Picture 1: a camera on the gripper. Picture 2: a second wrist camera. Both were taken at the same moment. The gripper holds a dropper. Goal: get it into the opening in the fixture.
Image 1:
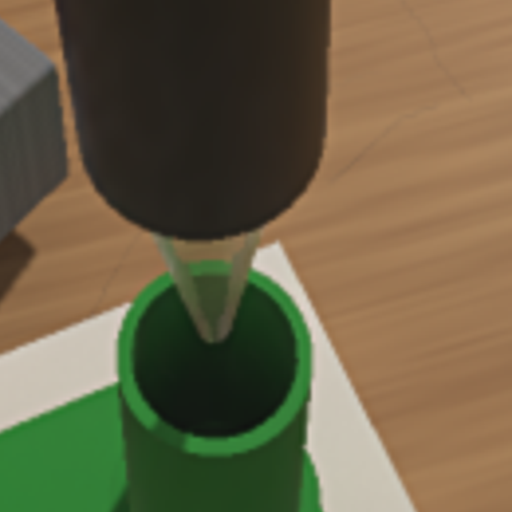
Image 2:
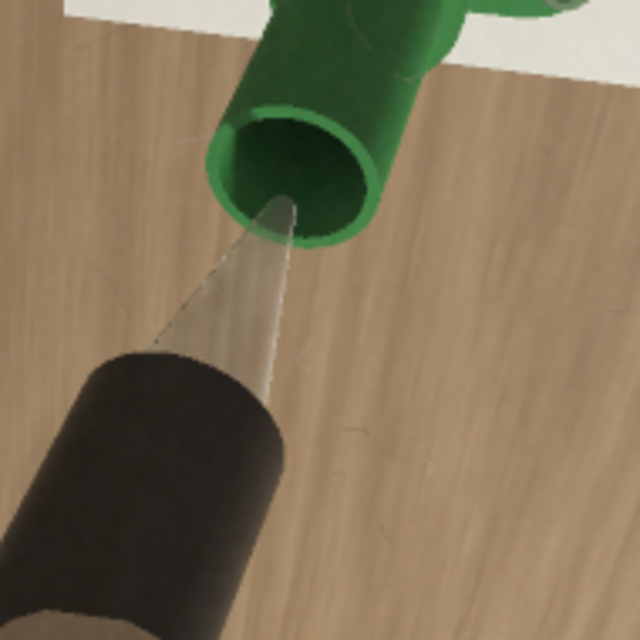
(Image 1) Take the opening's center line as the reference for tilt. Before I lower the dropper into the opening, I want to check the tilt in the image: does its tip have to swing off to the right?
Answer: No
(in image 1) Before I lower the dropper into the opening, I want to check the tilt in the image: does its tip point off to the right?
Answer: Yes
